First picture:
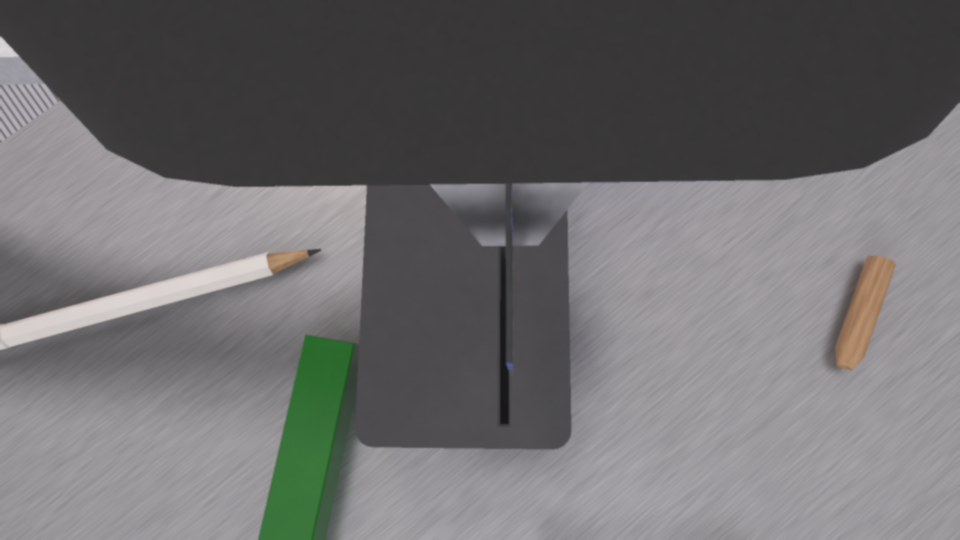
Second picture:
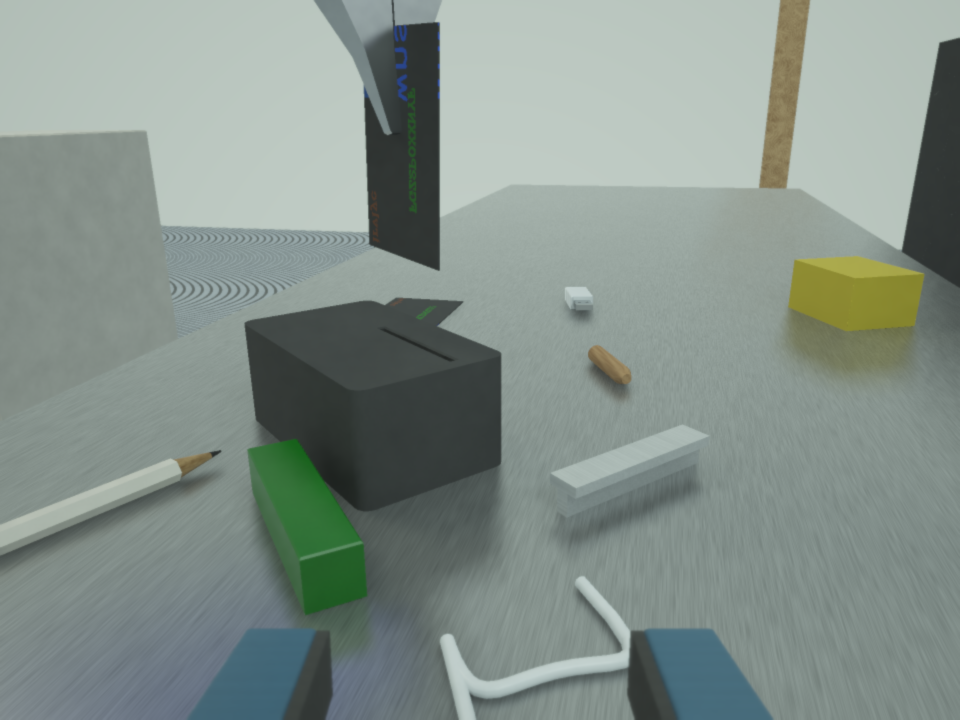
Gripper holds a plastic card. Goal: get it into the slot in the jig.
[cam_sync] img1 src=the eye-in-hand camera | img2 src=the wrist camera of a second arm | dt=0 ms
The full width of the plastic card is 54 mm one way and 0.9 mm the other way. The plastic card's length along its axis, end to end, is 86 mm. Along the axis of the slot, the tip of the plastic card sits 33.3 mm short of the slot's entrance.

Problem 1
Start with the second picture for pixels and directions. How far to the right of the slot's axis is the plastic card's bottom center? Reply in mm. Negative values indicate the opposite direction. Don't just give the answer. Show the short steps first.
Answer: Bottom at [402, 257], slot at [414, 342]
Gap along the axis ≈ 33.3 mm
Pushed straight in, it lands at [405, 335]
Its miss has a component of 8.8 px left
Scale that way ≈ 2.42 px/mm
Offset = 8.8 / 2.42 = 3.6 mm
So: -3.6
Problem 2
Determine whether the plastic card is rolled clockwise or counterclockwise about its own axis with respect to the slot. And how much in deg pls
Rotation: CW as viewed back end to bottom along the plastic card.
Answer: 0°
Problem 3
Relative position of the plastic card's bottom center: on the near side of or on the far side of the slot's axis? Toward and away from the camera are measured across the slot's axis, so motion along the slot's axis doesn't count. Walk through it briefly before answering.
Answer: Bottom at [402, 257], slot at [414, 342]
Gap along the axis ≈ 33.3 mm
Pushed straight in, it lands at [405, 335]
Its miss has a component of 7.8 px to the far side
Scale that way ≈ 0.71 px/mm
Offset = 7.8 / 0.71 = 11.0 mm
So: far side
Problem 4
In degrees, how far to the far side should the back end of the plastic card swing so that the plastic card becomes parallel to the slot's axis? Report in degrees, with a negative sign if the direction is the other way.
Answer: 2
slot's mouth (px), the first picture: [504, 333]
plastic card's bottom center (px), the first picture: [511, 275]
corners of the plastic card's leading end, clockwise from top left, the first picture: [509, 183], [512, 183], [514, 370], [510, 370]
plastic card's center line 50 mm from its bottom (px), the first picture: [510, 233]
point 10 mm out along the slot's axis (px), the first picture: [504, 328]
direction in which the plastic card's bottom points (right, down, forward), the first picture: [0.05, 0.17, 0.98]
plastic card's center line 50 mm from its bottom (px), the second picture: [399, 128]
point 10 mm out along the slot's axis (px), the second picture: [413, 319]
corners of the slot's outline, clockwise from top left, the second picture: [378, 328], [384, 326], [456, 359], [450, 360]
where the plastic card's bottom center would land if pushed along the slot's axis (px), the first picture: [512, 297]
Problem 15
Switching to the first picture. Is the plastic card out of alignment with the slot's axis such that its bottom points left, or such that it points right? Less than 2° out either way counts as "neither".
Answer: neither
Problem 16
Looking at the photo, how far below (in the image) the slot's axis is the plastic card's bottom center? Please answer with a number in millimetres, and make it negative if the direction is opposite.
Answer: -11.3
